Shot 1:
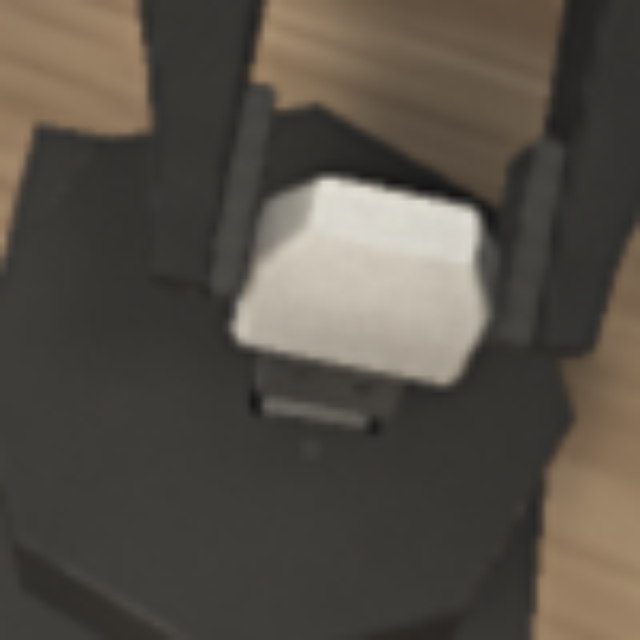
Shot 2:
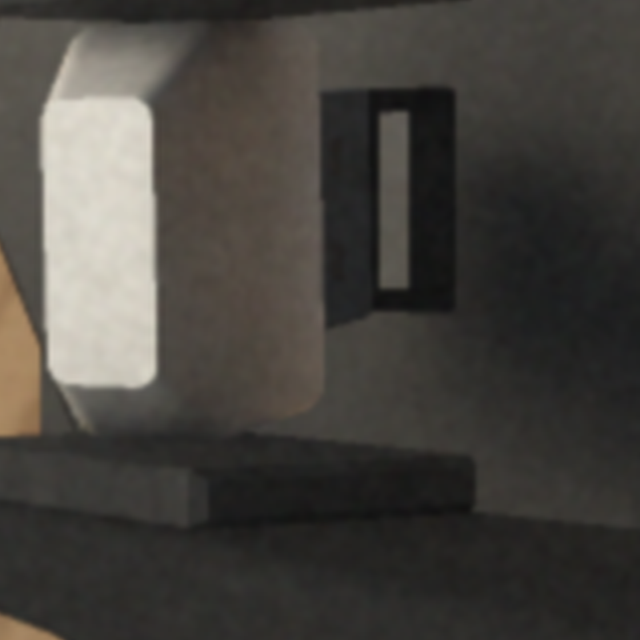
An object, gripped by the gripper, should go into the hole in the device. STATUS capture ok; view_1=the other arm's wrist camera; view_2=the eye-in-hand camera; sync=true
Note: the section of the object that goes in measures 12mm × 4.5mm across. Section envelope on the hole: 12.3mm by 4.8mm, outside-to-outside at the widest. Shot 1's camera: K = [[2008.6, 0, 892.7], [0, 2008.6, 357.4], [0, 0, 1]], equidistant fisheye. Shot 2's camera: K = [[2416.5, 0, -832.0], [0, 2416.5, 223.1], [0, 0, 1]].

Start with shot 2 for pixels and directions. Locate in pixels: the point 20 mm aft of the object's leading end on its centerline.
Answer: (188, 226)

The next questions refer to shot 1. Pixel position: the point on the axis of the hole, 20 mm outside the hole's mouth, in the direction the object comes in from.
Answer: (341, 303)

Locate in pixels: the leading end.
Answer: (325, 384)

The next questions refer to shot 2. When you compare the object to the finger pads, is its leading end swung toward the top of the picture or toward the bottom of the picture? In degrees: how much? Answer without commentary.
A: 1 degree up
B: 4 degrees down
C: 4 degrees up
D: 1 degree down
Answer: C

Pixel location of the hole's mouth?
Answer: (407, 200)

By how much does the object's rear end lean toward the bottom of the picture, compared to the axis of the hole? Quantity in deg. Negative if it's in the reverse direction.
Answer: 4

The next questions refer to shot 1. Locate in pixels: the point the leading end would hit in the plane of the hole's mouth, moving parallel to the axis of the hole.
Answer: (316, 419)

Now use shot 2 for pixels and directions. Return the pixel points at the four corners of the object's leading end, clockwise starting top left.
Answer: (277, 90), (368, 87), (373, 317), (282, 315)

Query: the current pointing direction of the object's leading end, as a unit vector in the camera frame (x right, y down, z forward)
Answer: [0.67, -0.06, 0.74]

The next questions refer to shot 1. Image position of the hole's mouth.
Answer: (317, 400)

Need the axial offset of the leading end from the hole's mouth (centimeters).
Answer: 0.78

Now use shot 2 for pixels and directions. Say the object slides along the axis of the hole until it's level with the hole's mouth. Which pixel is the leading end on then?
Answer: (369, 203)

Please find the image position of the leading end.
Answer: (325, 202)

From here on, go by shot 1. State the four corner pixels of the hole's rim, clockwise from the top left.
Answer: (255, 365), (386, 387), (380, 435), (247, 412)

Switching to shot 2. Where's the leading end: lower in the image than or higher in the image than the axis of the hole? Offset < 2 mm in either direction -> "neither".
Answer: neither

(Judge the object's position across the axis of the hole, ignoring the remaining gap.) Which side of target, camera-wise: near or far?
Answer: Far.

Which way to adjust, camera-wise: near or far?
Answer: Near.

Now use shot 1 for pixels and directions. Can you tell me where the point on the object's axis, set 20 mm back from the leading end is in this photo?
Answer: (367, 285)
